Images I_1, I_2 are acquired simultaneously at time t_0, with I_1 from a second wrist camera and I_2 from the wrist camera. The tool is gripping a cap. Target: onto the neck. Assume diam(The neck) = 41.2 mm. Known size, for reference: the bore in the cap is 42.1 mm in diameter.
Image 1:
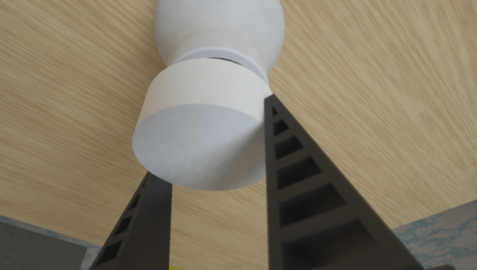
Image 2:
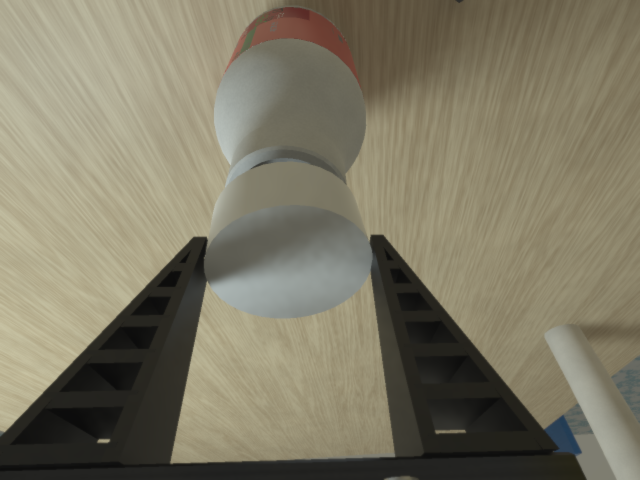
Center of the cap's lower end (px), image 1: (211, 111)
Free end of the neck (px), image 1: (216, 96)
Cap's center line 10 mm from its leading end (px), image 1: (209, 132)
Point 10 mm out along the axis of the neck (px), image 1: (215, 113)
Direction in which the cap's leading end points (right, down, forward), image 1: [0.02, -0.77, 0.64]
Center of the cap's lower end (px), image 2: (287, 224)
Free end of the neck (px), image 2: (287, 201)
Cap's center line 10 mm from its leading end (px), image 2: (289, 246)
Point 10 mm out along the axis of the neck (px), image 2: (286, 222)
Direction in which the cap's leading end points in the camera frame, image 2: [-0.11, -0.68, 0.72]
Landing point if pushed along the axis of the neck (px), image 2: (288, 204)
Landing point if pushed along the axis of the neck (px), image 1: (213, 94)
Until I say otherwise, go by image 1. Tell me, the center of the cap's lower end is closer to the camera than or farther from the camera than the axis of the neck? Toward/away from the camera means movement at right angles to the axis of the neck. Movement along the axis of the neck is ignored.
Closer
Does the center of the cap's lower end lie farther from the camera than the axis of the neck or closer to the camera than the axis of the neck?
Closer
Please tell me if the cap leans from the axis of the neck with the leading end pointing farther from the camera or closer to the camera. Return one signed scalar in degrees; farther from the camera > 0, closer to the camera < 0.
-5
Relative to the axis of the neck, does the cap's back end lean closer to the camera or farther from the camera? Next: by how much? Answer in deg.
5° farther
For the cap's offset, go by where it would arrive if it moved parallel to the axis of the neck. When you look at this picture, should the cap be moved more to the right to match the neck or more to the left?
right
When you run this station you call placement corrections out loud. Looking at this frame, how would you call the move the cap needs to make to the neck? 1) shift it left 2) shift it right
2
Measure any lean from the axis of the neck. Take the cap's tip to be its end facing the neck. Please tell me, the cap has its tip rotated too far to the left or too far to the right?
Too far to the right.
